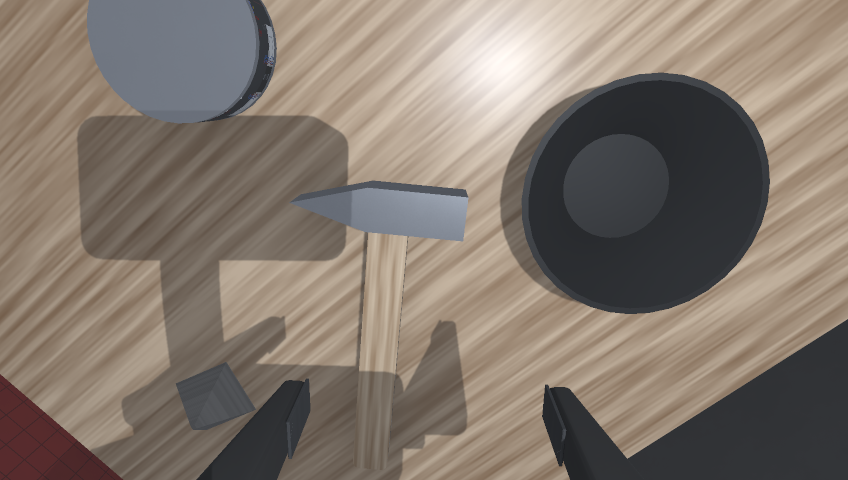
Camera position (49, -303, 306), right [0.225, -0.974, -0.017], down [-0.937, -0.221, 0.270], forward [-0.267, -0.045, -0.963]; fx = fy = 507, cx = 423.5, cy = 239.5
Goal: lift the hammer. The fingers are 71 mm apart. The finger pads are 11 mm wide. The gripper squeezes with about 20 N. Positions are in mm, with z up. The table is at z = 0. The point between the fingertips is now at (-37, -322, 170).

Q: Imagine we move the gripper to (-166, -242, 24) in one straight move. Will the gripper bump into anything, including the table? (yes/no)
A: yes

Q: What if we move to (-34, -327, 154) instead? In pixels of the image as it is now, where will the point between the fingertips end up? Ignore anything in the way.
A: (444, 364)

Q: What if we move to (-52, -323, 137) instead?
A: (421, 382)

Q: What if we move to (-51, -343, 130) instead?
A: (474, 381)

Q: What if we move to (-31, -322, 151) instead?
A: (431, 349)

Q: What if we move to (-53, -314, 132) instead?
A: (399, 372)

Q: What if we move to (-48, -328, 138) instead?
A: (436, 375)

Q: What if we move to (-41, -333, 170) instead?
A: (459, 416)

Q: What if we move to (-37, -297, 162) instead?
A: (350, 366)
